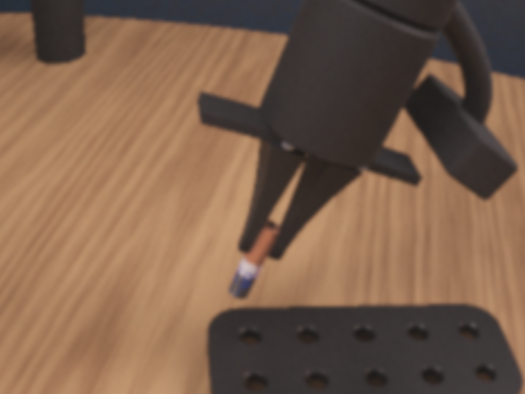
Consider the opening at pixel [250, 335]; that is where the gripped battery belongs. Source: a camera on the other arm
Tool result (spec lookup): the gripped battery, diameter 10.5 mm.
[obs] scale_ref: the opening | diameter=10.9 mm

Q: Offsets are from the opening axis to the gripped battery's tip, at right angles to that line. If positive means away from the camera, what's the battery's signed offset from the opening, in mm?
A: +15 mm
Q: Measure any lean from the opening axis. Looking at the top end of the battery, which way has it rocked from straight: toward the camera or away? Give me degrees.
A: Away from the camera, 4°
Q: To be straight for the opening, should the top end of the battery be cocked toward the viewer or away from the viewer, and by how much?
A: Toward the viewer, 4°
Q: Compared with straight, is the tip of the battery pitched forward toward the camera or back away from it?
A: The tip is pitched forward toward the camera.
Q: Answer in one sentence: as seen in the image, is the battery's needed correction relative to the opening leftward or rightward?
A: Its needed correction is rightward.
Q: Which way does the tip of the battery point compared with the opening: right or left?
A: Left
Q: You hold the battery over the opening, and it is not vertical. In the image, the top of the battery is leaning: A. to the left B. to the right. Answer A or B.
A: B
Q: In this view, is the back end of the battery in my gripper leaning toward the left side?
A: No
